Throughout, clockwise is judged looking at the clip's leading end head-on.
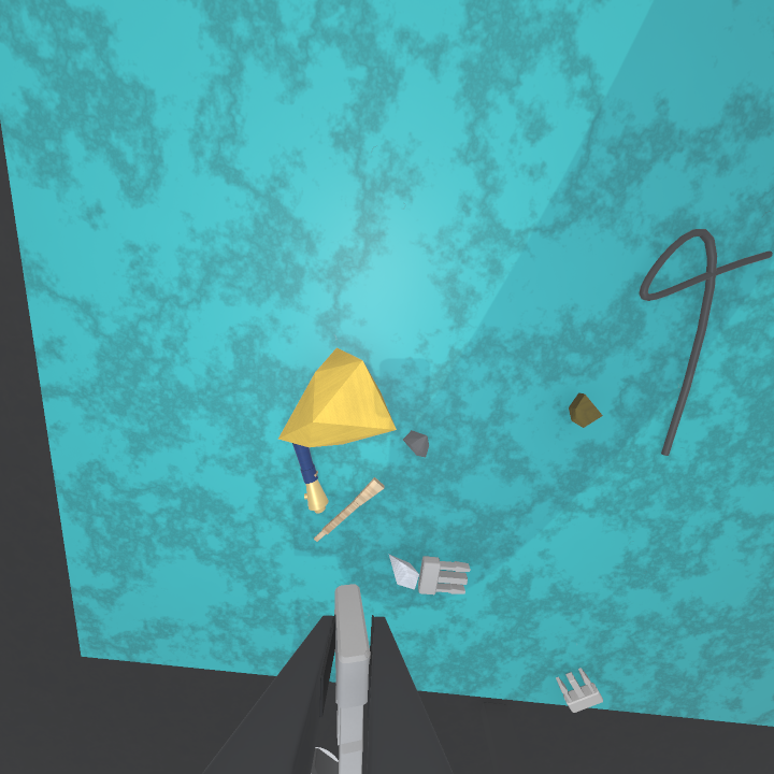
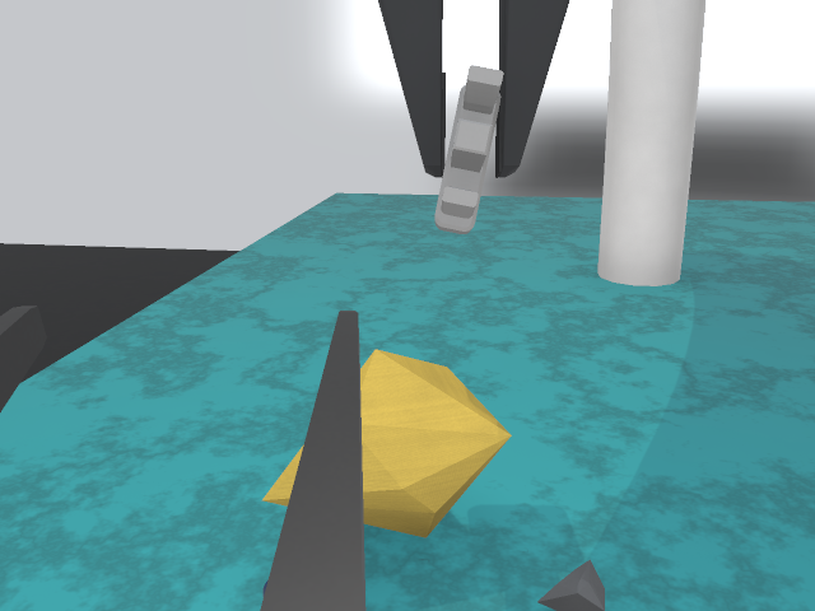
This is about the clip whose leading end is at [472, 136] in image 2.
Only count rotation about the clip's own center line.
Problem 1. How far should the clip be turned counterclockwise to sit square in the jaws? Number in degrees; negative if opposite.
+11
